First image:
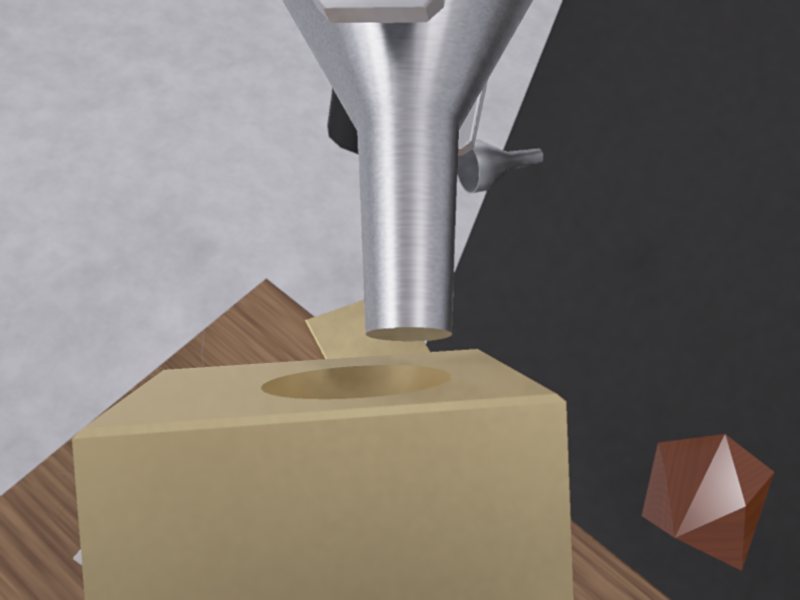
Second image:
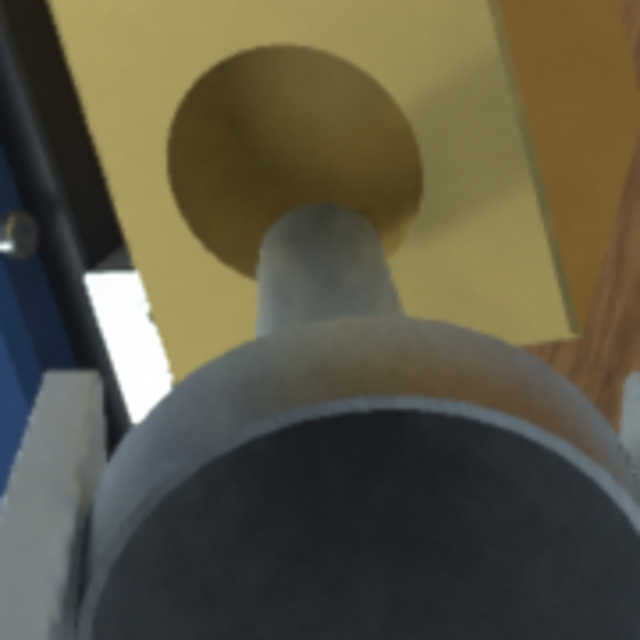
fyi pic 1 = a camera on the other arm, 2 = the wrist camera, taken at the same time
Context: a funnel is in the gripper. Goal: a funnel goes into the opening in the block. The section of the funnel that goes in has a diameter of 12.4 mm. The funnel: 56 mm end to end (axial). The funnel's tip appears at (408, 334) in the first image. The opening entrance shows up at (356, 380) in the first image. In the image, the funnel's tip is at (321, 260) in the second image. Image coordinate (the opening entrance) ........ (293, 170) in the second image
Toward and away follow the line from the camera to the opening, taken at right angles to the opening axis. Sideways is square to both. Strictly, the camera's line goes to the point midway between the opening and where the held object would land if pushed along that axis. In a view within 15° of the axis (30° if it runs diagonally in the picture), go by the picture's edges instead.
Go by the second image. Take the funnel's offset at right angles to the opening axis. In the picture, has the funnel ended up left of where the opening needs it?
No
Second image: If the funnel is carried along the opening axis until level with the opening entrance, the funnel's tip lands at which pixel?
(333, 238)
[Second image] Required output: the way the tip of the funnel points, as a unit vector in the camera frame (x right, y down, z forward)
[-0.05, -0.45, 0.89]
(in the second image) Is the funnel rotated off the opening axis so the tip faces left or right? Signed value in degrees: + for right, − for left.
-14
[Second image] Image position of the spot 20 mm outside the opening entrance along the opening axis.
(229, 271)
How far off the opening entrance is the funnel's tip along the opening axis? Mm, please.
4.5 mm
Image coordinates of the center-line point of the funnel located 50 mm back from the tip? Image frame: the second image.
(371, 605)
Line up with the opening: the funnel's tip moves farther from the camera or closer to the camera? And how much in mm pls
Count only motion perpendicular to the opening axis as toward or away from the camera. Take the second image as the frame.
Closer, 3.3 mm
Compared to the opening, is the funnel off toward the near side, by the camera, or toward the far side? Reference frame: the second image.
Toward the far side, 3.3 mm.
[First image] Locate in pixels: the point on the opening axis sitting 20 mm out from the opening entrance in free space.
(346, 200)
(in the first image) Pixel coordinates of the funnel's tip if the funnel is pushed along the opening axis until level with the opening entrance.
(410, 373)
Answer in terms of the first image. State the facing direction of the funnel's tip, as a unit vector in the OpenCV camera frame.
[0.00, 0.98, -0.21]
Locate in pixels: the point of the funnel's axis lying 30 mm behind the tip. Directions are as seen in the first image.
(408, 94)
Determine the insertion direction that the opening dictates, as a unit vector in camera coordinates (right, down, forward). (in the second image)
[0.23, -0.43, 0.87]
